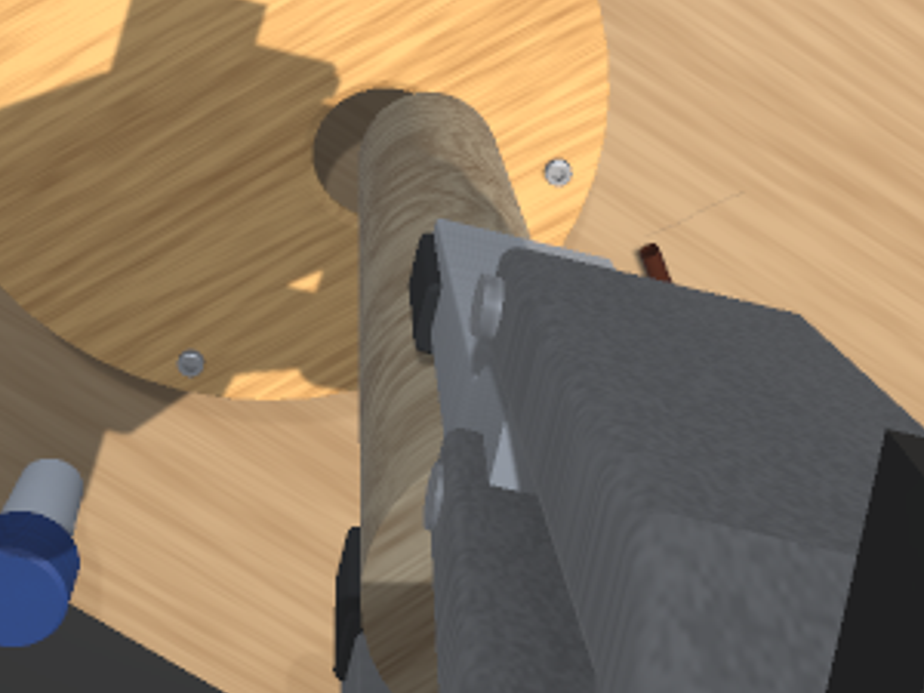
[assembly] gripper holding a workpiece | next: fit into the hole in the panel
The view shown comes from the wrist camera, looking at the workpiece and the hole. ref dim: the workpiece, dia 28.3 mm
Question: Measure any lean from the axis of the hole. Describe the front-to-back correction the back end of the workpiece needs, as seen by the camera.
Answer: Leaning away from the camera
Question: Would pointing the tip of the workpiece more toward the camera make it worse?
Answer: No
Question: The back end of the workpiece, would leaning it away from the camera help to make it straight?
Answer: Yes
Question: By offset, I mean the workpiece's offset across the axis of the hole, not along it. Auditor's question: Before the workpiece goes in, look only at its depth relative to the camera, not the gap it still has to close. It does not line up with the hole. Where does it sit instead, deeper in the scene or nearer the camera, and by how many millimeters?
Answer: Nearer the camera, 1 mm
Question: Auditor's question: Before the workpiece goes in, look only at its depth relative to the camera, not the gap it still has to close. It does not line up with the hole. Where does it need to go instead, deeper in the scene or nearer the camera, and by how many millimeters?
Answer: Deeper in the scene, 1 mm
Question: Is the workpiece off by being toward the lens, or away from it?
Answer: Toward the lens, 1 mm.
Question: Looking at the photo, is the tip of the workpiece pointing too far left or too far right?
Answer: It's pointing too far left.
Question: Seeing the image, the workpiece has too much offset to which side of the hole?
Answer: The right
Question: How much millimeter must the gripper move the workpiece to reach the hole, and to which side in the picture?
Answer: 9 mm to the left
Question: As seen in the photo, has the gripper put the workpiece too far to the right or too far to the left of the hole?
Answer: It has put it too far to the right.
